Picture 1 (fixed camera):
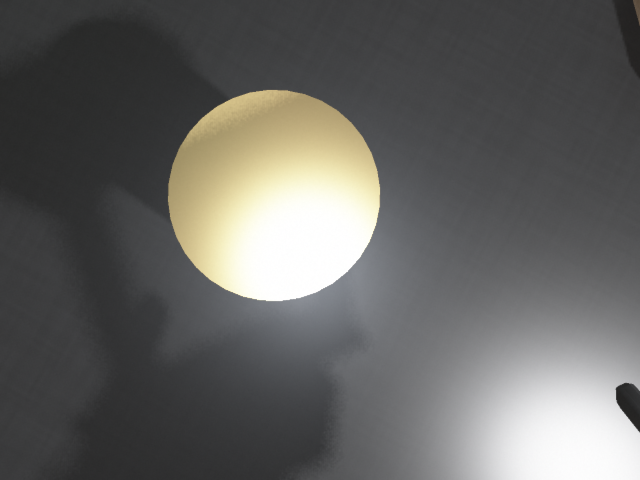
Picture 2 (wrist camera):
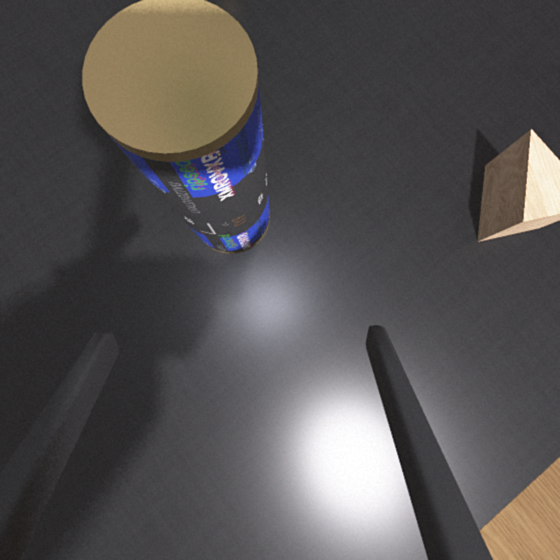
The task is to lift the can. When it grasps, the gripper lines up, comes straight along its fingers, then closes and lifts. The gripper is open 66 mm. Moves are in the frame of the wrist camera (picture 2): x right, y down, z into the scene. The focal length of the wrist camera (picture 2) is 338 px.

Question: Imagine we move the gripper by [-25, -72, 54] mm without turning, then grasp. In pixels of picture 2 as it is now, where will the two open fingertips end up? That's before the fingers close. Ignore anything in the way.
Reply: [119, 146] and [276, 143]

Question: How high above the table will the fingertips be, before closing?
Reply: 93 mm

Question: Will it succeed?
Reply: Yes

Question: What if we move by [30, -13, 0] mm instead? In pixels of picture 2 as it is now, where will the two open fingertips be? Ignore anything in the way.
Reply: [229, 290] and [480, 285]

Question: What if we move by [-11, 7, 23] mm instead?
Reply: [115, 348] and [315, 344]
